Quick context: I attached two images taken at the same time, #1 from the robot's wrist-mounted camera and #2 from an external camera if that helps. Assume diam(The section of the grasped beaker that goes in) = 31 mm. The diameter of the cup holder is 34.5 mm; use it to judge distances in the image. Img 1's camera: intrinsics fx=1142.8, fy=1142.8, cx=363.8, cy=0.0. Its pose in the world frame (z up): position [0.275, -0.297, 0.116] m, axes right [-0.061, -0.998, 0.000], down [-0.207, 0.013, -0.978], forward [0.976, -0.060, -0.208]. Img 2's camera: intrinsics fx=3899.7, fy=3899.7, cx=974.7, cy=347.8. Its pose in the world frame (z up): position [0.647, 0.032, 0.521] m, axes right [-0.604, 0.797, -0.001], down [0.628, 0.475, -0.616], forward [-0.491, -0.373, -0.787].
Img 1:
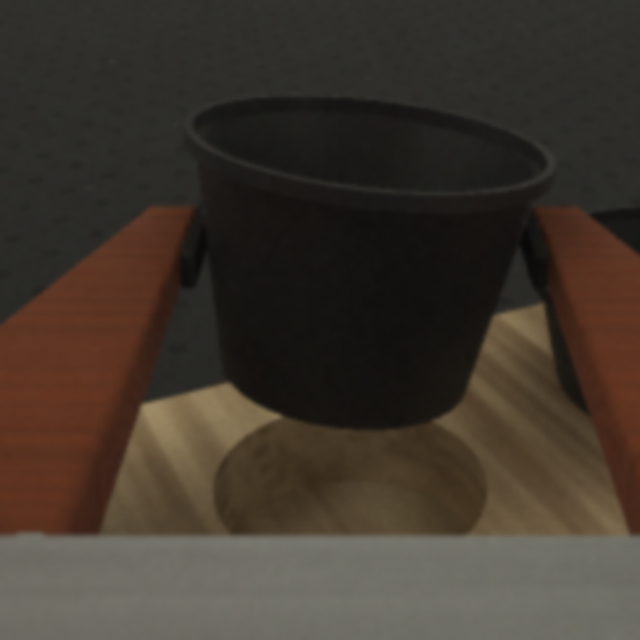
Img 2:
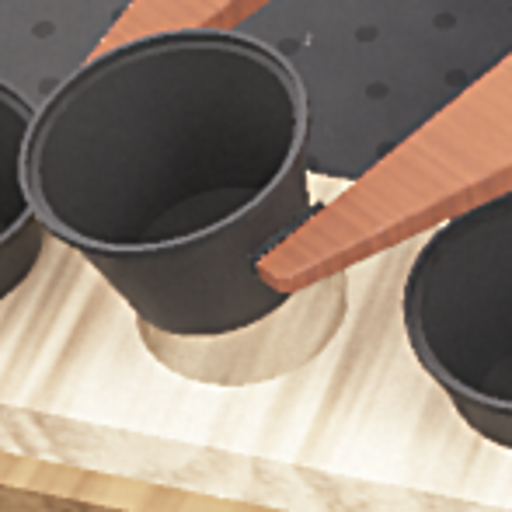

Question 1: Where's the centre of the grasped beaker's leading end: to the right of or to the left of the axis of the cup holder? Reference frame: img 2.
Left

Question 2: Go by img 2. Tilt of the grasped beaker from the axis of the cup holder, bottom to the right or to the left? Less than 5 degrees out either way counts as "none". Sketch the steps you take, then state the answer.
Bottom at (219, 260)
20 mm back along its center line: (182, 178)
If it were straight, that would be at (199, 178)
The difference has a component of 16.7 px to the left
At about 6.55 px/mm, that's 16.7 / 6.55 = 2.5 mm
Its top leans asin(2.5 / 20) = 7° that way, so its bottom points to the right
Final answer: Right

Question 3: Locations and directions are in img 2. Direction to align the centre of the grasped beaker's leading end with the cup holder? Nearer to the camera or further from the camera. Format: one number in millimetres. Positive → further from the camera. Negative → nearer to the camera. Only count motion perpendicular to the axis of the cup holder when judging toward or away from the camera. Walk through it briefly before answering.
Img 2: bottom at (219, 260), cup holder at (242, 302)
Img 1: bottom at (344, 368), cup holder at (350, 480)
Let g be the gap along the axis, d the offset away from img 2's camera, and s the offset to the right in img 2
s ≈ -2.0 mm
In img 2 it looks 7.3 mm out along the axis: 0.64 g + 0.77 d = 7.3
In img 1 it looks 13.1 mm out along the axis: 0.82 g - 0.31 d - 0.48 s = 13.1
Solving: g = 14.0 mm, d = -2.1 mm
Final answer: 2.1

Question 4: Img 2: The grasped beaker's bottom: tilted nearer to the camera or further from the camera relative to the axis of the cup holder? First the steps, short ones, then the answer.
Bottom at (219, 260)
20 mm back along its center line: (182, 178)
If it were straight, that would be at (199, 178)
The difference has a component of 4.6 px further from the camera
At about 4.81 px/mm, that's 4.6 / 4.81 = 1.0 mm
Its top leans asin(1.0 / 20) = 3° that way, so its bottom points nearer to the camera
Final answer: Nearer
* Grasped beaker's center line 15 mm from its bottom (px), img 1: (357, 254)
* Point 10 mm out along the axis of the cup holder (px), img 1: (350, 409)
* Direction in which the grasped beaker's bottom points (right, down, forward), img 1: [-0.11, 0.99, 0.13]
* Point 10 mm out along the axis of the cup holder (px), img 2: (233, 263)
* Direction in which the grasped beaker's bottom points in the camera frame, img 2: [0.14, 0.62, 0.77]
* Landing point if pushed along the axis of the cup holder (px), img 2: (232, 315)
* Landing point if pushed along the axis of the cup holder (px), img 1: (344, 467)

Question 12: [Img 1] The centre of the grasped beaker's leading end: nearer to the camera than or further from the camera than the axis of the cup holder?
Further

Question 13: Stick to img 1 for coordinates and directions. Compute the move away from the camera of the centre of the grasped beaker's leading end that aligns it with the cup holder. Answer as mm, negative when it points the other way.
-2.9

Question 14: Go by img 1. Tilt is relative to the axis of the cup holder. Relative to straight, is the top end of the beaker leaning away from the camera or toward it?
It leans 5 degrees away from the camera.

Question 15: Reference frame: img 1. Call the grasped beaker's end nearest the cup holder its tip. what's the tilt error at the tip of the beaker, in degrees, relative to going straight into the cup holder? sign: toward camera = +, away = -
+5°
